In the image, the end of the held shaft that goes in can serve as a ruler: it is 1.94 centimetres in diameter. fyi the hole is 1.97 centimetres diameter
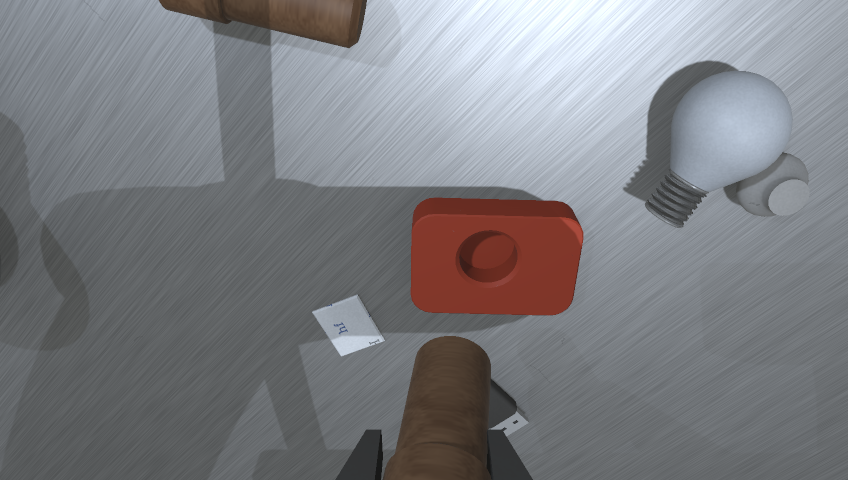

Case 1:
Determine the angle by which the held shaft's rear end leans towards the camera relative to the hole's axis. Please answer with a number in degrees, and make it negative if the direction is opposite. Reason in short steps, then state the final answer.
If it were straight, the held shaft would be seen about 40° from end-on
It's seen about 42° from end-on
Its rear end leans 42 - 40 = 2° further from the camera, so its tip points nearer to the camera
Answer: -2
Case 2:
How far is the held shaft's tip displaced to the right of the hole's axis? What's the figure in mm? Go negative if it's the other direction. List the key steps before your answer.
Tip at [453, 360], hole at [488, 259]
Gap along the axis ≈ 51.1 mm
Pushed straight in, it lands at [449, 260]
Its miss has a component of 39.6 px to the left
Scale that way ≈ 2.99 px/mm
Offset = 39.6 / 2.99 = 13.2 mm
Answer: -13.2
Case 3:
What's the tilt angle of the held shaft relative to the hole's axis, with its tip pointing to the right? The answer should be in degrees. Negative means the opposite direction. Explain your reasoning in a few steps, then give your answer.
Tip at [453, 360]
30 mm back along its center line: [441, 456]
If it were straight, that would be at [457, 453]
The difference has a component of 17.1 px to the left
At about 4.72 px/mm, that's 17.1 / 4.72 = 3.6 mm
Its rear end leans asin(3.6 / 30) = 7° that way, so its tip points to the right
Answer: 7
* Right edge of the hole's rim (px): [518, 256]
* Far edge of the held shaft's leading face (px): [456, 382]
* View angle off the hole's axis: 30°
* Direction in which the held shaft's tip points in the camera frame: [0.12, -0.50, 0.86]
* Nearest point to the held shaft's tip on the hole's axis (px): [505, 359]
